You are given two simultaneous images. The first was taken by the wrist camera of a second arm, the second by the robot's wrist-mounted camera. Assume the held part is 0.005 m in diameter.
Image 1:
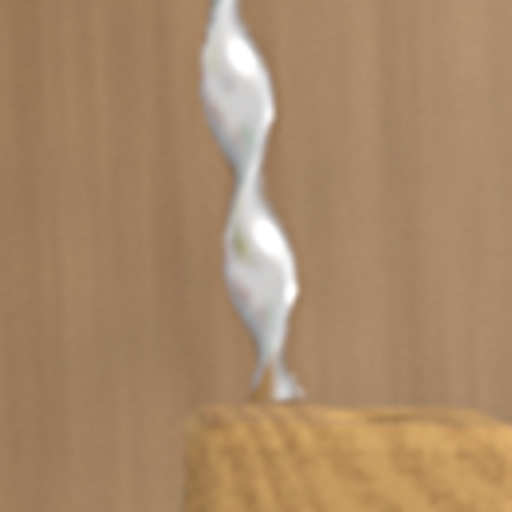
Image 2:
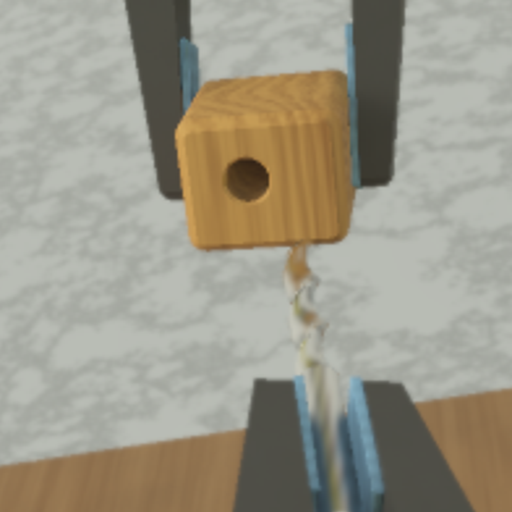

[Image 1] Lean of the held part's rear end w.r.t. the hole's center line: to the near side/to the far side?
far side
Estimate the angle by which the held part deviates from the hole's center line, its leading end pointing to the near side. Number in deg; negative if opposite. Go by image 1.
+2
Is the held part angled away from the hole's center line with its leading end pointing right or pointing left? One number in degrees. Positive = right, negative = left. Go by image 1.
+9
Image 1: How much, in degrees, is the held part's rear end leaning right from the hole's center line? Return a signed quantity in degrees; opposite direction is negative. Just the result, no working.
-9
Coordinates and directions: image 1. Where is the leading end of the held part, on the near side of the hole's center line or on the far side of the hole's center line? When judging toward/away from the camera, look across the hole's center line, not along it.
far side
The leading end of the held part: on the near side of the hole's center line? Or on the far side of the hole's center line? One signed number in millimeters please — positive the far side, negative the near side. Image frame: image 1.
+9.6
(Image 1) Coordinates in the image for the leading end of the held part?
(276, 399)
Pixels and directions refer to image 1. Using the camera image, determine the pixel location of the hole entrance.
(376, 416)
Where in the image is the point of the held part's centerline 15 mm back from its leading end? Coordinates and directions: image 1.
(249, 192)
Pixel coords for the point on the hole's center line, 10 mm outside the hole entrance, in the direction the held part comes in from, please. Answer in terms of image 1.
(381, 268)
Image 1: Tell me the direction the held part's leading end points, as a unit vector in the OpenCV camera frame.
[0.14, 0.98, 0.11]
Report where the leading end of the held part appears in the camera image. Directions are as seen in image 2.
(298, 250)
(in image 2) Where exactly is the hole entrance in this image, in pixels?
(247, 181)
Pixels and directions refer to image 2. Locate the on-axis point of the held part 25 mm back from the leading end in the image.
(310, 335)
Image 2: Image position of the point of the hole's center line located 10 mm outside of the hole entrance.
(237, 206)
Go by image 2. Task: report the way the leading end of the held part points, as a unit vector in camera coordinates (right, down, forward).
[0.00, -0.53, 0.85]
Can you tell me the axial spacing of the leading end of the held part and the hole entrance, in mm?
0.4
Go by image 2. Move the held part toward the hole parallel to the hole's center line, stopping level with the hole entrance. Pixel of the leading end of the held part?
(298, 249)
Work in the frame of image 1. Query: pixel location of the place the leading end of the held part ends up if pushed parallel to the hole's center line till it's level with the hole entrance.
(276, 404)
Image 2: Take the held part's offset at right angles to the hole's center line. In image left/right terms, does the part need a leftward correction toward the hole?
Yes
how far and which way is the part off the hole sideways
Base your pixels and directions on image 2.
9.5 mm right
